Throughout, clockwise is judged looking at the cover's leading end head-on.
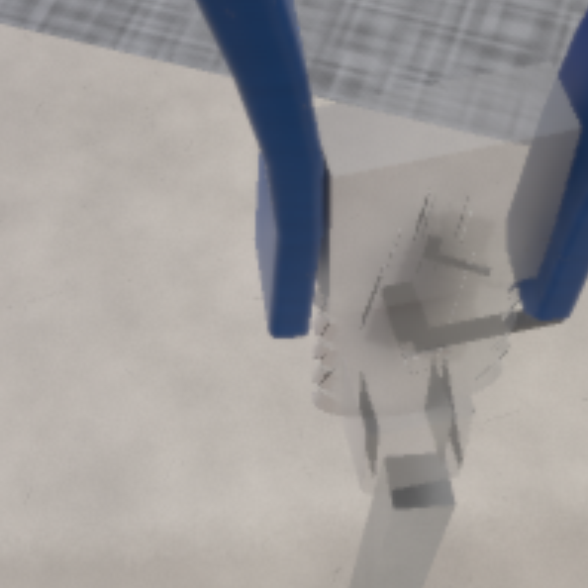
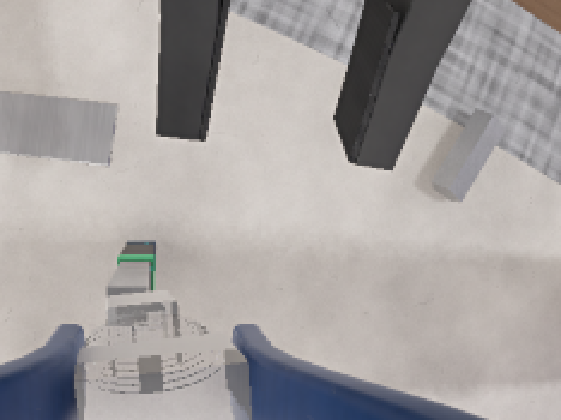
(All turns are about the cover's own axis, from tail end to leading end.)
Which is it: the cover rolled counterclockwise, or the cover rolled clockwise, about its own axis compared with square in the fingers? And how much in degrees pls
5.1° clockwise
